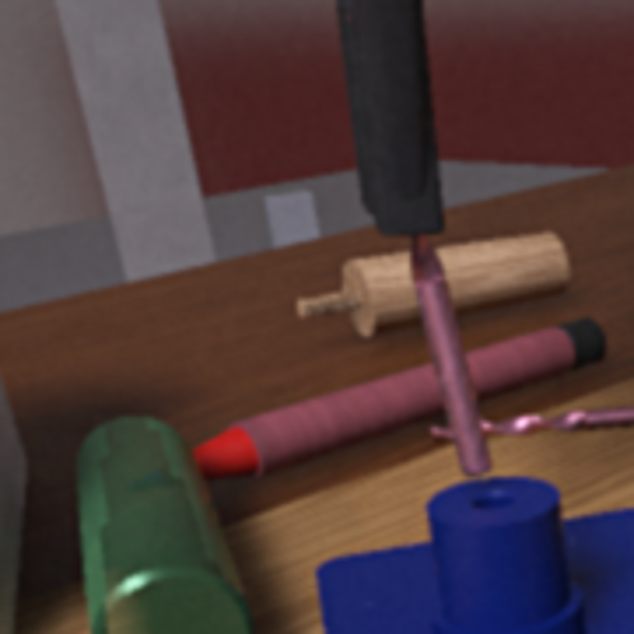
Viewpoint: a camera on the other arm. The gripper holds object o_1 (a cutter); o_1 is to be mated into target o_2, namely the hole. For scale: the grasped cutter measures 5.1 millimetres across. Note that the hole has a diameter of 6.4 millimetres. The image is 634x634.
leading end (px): (478,472)
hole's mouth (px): (493,499)
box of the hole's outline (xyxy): [473, 492, 513, 507]
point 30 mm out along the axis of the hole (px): (468,311)
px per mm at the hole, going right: 6.4
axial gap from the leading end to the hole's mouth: 2 mm
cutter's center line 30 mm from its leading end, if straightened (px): (453,286)
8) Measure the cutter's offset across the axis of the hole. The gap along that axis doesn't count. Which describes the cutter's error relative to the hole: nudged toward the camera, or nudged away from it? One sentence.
It's nudged away from the camera.
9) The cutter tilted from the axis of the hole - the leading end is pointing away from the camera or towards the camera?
towards
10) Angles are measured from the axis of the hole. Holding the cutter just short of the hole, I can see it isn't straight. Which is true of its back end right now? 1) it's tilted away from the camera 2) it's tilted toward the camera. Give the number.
1
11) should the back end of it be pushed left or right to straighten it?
right
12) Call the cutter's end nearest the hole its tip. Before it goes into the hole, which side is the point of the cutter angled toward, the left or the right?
It's angled toward the right.
